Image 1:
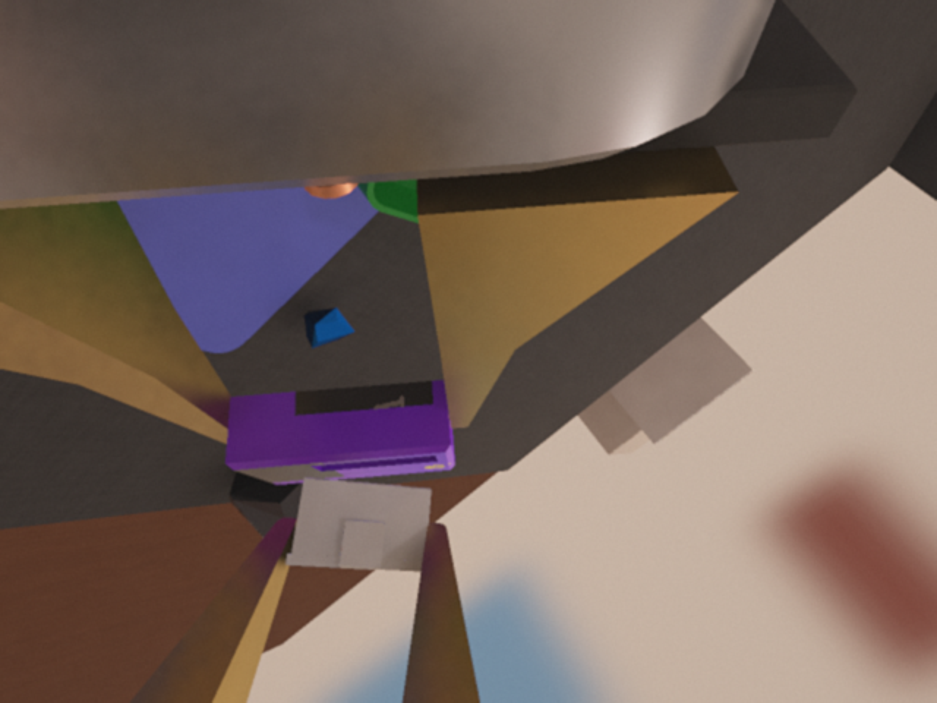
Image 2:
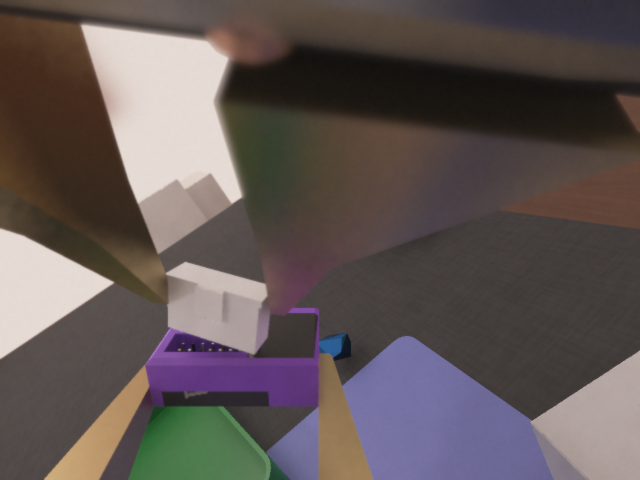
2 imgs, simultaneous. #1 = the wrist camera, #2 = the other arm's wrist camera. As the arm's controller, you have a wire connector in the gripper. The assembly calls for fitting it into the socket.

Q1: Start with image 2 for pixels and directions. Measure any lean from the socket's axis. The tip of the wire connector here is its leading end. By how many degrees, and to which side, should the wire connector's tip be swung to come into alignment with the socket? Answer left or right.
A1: 7 degrees, right
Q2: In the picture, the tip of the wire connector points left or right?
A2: left
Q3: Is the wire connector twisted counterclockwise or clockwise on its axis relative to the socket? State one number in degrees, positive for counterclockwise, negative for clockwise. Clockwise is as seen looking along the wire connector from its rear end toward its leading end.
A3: -16
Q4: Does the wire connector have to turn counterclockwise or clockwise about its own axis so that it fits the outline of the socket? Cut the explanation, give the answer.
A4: counterclockwise
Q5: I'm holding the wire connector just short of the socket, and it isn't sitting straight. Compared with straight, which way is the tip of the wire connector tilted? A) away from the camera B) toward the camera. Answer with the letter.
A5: A
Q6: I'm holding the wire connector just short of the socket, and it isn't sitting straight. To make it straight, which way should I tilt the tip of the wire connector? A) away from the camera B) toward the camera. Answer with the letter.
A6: B
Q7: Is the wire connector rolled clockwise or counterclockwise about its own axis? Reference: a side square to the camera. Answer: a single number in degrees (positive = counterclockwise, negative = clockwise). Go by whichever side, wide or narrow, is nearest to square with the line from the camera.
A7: -29
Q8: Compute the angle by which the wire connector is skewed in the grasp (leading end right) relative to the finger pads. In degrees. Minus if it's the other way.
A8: -1
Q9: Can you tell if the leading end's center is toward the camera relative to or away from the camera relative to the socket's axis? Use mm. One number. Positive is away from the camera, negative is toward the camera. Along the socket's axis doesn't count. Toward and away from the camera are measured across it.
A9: -2.6
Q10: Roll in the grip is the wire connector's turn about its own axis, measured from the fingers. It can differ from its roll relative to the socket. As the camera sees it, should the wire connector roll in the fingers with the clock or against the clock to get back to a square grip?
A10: against the clock
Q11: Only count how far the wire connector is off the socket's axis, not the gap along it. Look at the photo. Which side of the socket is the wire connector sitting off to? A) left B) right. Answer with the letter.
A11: B
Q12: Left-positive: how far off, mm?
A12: -0.9 mm
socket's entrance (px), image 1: [376, 463]
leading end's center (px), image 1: [367, 484]
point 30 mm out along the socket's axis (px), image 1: [379, 609]
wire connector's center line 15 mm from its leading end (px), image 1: [358, 557]
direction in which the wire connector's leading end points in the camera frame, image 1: [0.06, -0.93, 0.36]
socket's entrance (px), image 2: [215, 342]
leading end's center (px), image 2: [218, 333]
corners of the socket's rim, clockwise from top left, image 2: [175, 333], [264, 333], [259, 352], [163, 352]
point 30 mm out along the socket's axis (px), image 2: [204, 248]
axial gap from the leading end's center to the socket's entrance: 4.8 mm
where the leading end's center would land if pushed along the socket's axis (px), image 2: [219, 346]
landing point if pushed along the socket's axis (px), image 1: [367, 462]
